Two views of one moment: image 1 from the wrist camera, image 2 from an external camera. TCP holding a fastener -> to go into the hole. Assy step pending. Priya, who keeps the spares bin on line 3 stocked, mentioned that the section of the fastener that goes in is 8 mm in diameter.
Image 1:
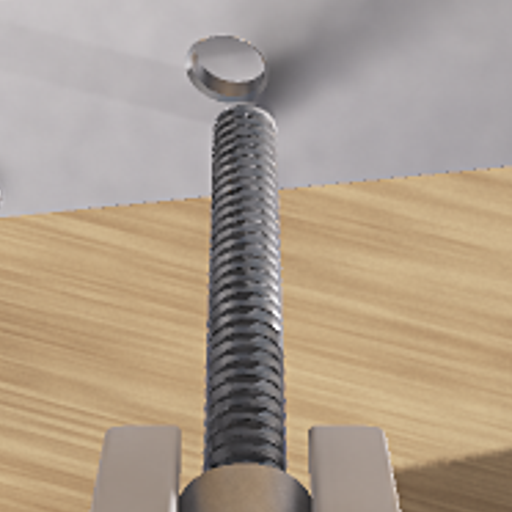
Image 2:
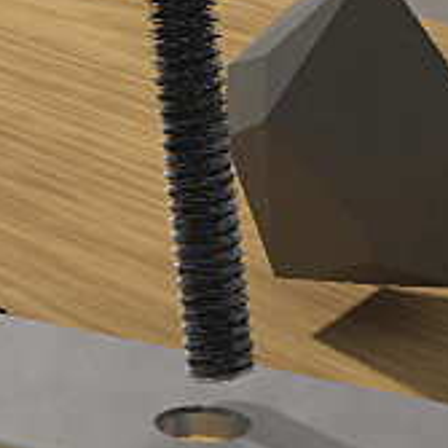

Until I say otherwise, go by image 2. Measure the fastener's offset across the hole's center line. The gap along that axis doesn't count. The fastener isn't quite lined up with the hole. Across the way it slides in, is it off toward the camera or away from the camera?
away
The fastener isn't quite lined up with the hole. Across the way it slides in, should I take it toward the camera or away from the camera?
toward
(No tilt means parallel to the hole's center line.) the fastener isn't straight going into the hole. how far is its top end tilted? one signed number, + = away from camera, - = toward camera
+7°
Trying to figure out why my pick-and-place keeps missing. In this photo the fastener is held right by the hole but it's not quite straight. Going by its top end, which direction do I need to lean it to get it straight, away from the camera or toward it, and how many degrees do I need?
Toward the camera, 7°
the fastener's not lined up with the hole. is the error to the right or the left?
to the right
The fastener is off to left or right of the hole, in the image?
Right
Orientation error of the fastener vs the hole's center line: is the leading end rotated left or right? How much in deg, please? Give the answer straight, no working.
right, 8°
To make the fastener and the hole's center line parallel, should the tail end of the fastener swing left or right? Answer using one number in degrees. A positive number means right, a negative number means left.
+8
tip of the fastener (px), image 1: (245,127)
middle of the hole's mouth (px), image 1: (226,69)
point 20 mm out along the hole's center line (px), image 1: (189,186)
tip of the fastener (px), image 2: (221,374)
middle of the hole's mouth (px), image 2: (202,423)
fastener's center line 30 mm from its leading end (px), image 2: (191,98)
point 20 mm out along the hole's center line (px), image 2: (210,243)
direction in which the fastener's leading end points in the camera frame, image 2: [0.11, 0.97, 0.23]
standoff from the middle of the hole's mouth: 3.4 mm
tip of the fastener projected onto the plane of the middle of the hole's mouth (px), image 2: (219,403)
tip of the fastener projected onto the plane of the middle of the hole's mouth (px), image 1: (250,109)
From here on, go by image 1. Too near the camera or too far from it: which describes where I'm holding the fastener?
Too far from it.
